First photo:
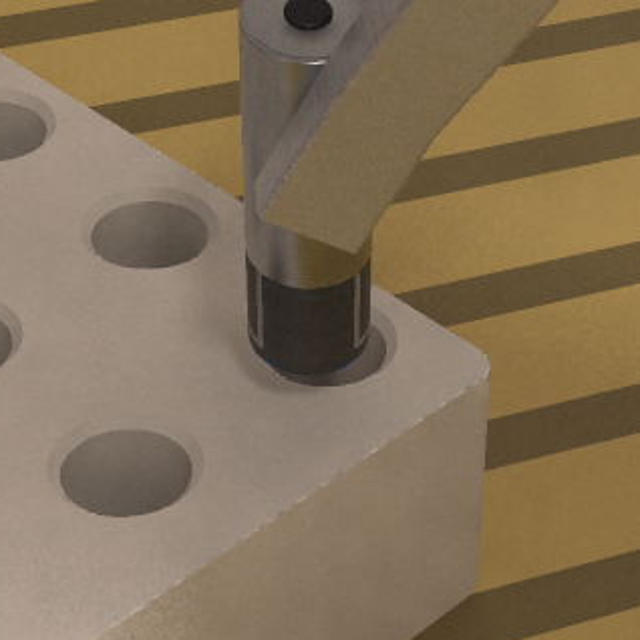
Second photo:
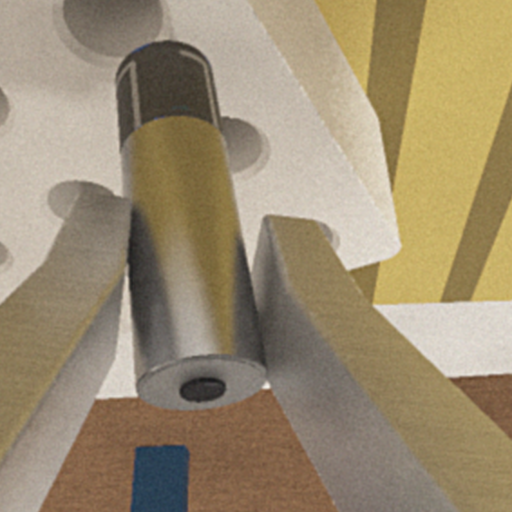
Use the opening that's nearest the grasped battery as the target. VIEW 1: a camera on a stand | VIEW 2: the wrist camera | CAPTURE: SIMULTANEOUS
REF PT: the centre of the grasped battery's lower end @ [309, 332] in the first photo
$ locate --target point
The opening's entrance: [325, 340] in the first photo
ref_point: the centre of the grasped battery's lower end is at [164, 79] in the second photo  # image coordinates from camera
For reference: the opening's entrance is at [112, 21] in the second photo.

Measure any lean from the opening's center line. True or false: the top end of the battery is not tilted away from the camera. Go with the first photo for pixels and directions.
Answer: True
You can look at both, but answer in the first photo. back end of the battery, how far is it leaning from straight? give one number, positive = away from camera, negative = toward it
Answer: -8°
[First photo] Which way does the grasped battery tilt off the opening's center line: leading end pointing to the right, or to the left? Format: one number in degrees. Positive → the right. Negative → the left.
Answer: 0
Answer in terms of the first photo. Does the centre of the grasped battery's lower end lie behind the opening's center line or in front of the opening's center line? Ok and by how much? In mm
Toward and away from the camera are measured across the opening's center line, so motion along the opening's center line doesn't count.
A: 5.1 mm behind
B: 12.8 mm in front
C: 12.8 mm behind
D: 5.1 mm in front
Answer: B
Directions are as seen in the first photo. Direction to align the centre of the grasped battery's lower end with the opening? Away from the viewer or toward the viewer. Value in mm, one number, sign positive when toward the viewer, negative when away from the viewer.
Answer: -12.8
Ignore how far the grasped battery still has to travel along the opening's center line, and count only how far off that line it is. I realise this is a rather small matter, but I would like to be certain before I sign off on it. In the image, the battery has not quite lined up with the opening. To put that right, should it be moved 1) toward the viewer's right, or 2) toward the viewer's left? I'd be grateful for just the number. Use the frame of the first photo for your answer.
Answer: 1
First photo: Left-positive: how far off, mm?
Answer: 2.9 mm
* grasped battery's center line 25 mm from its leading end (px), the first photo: [308, 229]
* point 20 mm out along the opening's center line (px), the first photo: [325, 251]
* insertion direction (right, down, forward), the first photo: [-0.07, 0.73, 0.67]
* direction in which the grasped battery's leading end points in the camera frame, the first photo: [-0.09, 0.63, 0.77]
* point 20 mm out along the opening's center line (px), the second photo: [102, 82]
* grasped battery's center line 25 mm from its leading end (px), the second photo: [175, 168]
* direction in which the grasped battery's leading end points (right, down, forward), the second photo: [-0.08, -0.83, 0.55]
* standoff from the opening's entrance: 12.2 mm
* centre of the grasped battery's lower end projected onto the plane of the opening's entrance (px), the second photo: [167, 43]
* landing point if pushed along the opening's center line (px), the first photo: [309, 385]
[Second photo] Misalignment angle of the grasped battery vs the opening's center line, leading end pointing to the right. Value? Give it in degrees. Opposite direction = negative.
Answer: -8
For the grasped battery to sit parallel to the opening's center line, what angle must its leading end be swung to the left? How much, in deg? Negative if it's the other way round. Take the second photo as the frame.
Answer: -8
